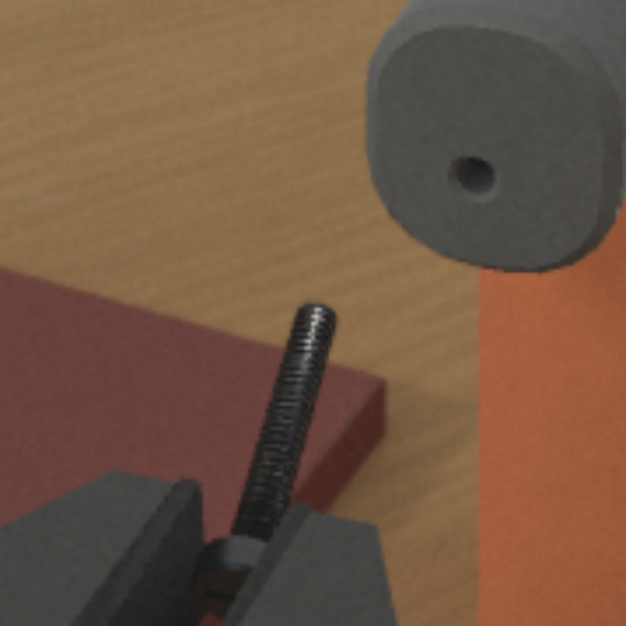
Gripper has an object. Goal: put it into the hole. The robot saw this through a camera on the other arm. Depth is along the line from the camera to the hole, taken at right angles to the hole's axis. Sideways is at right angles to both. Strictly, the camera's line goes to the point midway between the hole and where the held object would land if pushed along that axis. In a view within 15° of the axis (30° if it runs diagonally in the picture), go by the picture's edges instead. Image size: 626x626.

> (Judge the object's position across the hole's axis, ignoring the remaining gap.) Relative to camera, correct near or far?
Far

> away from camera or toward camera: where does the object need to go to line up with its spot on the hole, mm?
away from camera, 2.7 mm

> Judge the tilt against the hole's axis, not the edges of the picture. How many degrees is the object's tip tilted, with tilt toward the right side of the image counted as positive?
-12°

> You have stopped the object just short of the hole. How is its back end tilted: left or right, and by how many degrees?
Right, 12°

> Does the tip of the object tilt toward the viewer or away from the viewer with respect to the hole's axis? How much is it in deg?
5° toward

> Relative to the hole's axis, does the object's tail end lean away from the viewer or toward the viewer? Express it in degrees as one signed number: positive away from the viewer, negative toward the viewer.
5
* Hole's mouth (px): (474, 179)
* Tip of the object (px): (317, 316)
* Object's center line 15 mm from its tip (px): (266, 493)
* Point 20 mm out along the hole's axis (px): (393, 322)
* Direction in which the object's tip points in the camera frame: [0.15, -0.55, 0.82]
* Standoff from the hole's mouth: 26.8 mm
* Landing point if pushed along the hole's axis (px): (437, 123)
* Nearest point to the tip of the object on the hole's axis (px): (360, 379)
